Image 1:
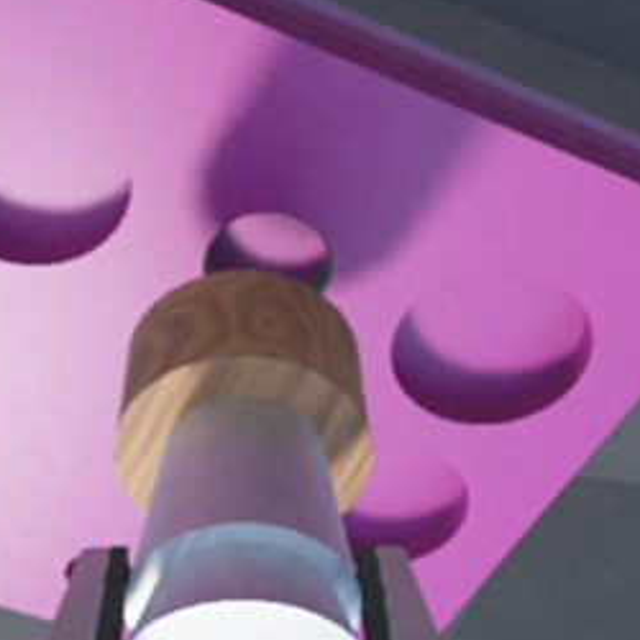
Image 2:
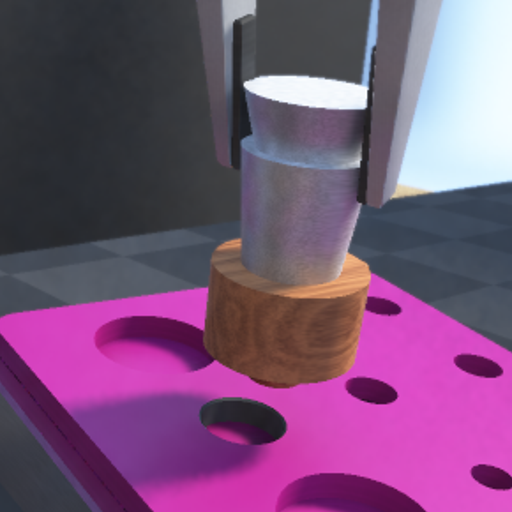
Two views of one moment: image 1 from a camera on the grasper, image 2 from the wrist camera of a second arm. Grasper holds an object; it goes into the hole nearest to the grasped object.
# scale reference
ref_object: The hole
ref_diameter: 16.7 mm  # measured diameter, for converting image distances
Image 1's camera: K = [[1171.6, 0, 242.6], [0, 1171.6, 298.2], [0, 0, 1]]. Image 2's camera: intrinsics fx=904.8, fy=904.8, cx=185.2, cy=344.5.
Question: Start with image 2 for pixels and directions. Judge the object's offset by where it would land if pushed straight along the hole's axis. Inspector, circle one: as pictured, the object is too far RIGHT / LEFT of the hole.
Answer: Right
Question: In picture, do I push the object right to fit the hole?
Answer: No
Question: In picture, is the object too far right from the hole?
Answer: Yes
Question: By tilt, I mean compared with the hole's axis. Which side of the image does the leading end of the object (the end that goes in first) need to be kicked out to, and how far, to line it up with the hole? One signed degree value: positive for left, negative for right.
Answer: 2°
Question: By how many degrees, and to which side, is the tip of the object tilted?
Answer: 2° to the right
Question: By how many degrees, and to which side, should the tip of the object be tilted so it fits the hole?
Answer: 2° to the left
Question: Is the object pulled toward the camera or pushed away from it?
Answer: pushed
